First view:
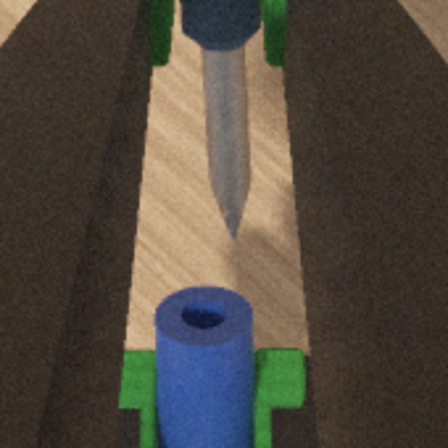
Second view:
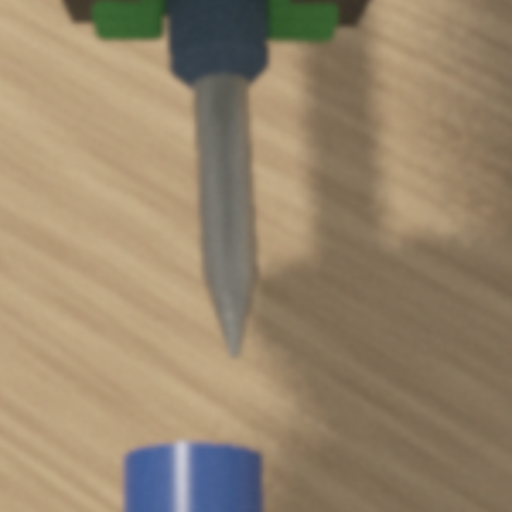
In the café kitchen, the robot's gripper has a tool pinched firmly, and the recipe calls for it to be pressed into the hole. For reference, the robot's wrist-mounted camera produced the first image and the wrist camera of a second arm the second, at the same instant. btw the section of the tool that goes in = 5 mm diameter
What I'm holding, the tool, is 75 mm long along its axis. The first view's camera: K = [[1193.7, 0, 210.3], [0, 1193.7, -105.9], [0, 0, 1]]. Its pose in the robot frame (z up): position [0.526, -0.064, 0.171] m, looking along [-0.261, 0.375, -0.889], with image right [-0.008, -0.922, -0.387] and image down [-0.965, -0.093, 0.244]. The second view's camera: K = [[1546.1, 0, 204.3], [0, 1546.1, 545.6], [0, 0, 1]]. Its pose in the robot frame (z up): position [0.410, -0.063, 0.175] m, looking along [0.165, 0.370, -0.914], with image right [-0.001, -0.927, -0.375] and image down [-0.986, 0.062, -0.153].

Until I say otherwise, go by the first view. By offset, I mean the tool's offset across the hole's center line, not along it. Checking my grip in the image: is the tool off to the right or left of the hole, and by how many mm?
Right, 3.7 mm
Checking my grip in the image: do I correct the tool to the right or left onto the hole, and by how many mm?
Left, 3.7 mm
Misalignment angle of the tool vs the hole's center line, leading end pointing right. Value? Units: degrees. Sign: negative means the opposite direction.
2
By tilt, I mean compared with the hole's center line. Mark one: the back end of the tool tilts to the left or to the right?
left
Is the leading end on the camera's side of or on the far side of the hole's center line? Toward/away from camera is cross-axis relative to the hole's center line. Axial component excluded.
Far side
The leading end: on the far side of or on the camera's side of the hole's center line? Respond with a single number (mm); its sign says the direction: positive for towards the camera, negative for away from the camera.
-1.9
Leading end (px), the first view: (233, 237)
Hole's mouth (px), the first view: (203, 314)
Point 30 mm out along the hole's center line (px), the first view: (199, 85)
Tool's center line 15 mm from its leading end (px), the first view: (227, 123)
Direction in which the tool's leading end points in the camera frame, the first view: [0.06, 0.96, 0.27]
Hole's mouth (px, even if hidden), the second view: (193, 457)
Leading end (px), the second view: (234, 357)
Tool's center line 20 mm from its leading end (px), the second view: (223, 140)
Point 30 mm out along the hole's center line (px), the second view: (191, 123)
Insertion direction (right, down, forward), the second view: [0.01, 0.99, -0.15]
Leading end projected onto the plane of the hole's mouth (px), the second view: (235, 462)
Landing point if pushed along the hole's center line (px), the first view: (234, 304)
